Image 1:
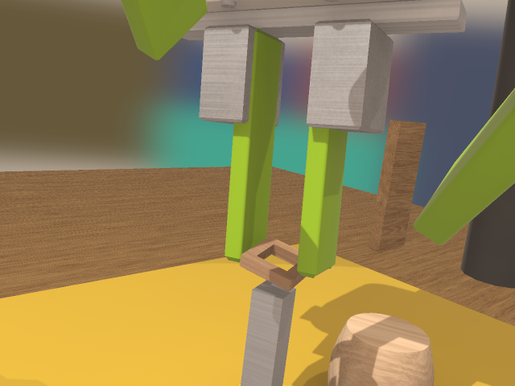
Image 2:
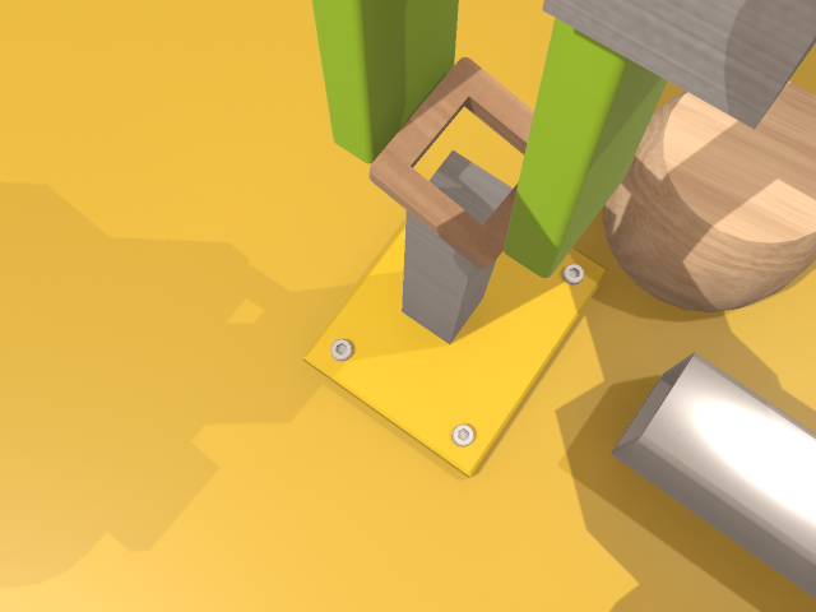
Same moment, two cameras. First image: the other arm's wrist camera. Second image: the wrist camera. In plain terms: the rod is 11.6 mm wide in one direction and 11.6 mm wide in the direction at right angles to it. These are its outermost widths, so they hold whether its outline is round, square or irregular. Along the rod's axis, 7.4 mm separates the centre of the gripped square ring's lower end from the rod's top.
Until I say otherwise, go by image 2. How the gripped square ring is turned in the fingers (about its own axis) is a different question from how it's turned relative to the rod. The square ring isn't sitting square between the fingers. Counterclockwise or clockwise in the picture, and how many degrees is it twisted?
Clockwise, 2.9°
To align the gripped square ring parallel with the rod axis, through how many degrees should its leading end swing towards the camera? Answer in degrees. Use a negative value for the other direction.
+11.4
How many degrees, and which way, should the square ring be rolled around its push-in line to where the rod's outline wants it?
3.3° counterclockwise.
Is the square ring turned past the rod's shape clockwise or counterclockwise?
clockwise
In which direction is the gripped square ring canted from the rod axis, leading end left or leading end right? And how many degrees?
Left, 5.6 degrees
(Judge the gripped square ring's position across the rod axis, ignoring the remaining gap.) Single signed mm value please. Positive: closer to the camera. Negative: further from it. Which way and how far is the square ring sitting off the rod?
-2
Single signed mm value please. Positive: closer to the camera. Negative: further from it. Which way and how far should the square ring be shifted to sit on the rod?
2
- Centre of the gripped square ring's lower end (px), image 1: x=277, y=267
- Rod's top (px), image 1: x=274, y=289
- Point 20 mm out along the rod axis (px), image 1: x=281, y=234
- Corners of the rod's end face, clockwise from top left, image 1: x=252, y=289, x=266, y=279, x=296, y=288, x=282, y=299
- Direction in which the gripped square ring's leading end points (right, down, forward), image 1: [-0.20, 0.90, 0.39]
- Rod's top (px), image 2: x=463, y=201
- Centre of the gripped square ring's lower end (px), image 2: x=471, y=168
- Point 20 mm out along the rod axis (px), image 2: x=477, y=132
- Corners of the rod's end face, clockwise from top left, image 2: x=452, y=149, x=520, y=192, x=474, y=254, x=406, y=210
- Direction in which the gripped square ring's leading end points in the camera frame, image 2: [-0.07, 0.09, 0.99]
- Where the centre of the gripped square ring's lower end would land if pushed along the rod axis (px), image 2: x=466, y=191
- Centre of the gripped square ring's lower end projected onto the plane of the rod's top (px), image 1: x=274, y=287
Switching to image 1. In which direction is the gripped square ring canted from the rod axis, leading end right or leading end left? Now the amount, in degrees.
Left, 5.9 degrees
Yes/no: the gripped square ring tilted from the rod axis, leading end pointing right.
No
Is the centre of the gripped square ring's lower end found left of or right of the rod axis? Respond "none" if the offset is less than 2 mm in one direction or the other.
none
